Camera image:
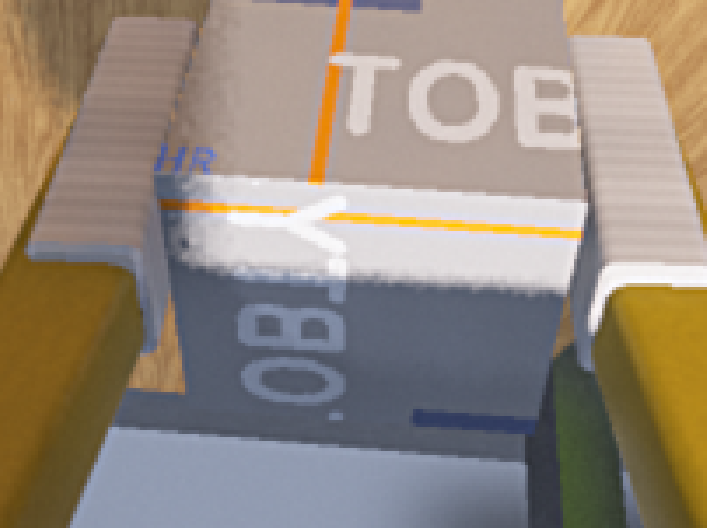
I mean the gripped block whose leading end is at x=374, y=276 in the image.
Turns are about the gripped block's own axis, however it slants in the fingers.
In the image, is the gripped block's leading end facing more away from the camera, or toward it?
away
